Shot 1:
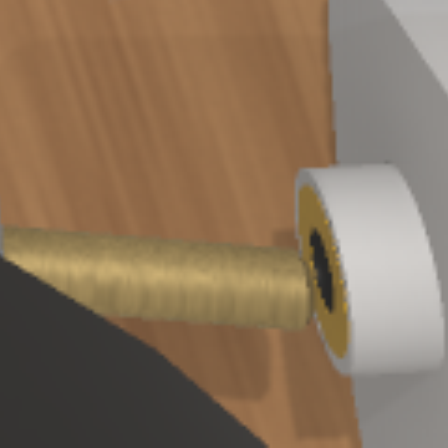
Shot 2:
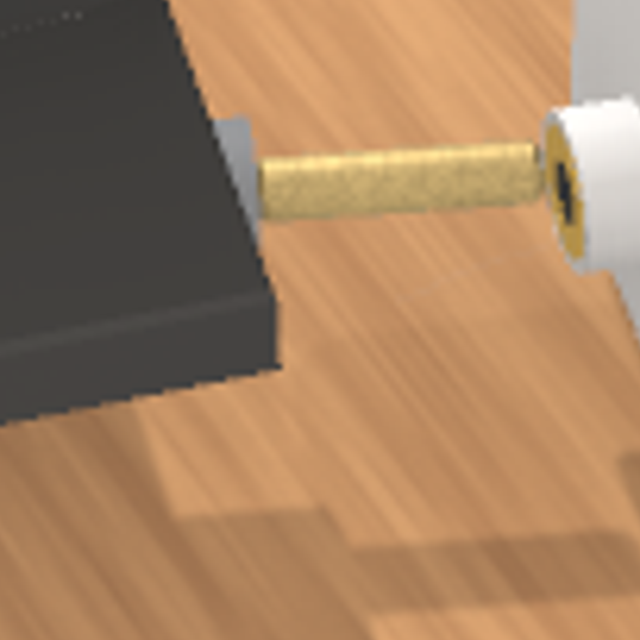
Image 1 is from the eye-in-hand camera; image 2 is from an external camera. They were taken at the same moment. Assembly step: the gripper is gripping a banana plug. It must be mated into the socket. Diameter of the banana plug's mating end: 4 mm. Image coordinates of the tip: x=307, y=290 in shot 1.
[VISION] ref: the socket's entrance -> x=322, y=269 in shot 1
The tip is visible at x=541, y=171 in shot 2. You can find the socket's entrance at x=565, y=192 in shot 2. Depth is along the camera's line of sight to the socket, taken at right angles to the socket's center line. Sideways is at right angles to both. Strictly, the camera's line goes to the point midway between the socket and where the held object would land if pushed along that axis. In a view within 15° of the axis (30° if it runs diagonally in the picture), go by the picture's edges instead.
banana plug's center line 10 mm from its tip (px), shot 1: x=130, y=276
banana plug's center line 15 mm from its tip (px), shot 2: x=300, y=187
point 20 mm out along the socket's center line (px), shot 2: x=252, y=245
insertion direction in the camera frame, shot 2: [0.98, -0.15, 0.13]
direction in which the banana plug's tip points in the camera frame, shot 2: [1.00, -0.07, 0.02]
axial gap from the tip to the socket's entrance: 1 mm
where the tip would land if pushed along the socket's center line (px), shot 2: x=564, y=167
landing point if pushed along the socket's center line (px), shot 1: x=333, y=288

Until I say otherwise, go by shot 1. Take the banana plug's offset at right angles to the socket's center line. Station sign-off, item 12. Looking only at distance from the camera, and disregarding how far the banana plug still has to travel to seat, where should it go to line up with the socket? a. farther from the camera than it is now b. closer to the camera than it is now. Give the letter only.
a

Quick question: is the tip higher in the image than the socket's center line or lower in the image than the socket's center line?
lower

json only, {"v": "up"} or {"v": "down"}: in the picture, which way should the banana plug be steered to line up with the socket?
{"v": "up"}

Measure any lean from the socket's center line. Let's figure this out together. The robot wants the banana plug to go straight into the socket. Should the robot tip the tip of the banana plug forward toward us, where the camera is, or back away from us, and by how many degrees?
Forward toward us, 5 degrees.

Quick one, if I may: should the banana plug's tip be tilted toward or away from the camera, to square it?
Toward

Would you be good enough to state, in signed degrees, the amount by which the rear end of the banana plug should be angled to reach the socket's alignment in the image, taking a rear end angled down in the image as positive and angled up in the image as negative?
+6°

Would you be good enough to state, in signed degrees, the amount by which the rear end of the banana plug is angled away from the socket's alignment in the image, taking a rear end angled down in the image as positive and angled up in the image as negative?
-6°

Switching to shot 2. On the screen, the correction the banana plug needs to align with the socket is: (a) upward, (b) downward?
(b) downward

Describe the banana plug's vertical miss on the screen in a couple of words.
Too far up
